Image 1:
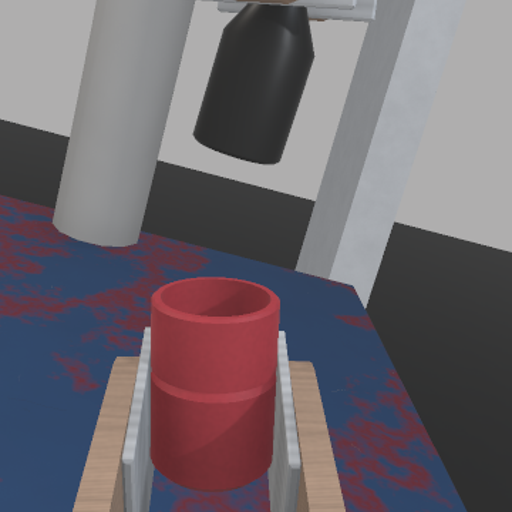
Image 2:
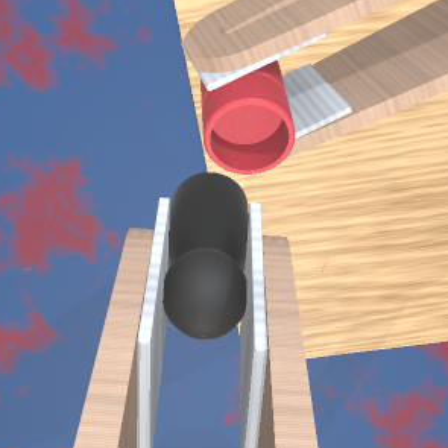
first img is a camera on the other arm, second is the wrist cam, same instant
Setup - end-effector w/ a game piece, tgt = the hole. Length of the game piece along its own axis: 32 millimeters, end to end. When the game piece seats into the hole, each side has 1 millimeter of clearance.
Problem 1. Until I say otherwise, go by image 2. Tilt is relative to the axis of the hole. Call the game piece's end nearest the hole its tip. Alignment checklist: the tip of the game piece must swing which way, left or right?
left
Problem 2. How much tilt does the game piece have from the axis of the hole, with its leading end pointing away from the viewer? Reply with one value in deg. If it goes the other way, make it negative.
+15
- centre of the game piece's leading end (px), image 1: [235, 150]
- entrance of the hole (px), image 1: [215, 296]
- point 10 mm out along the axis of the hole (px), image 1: [217, 222]
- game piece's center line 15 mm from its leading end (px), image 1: [269, 41]
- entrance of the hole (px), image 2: [249, 138]
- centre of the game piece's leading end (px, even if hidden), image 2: [209, 207]
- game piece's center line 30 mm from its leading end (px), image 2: [204, 310]
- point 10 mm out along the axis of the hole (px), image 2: [254, 171]
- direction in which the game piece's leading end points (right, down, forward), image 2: [0.03, -0.24, 0.97]
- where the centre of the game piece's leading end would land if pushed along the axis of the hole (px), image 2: [206, 142]
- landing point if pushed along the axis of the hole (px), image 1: [231, 278]
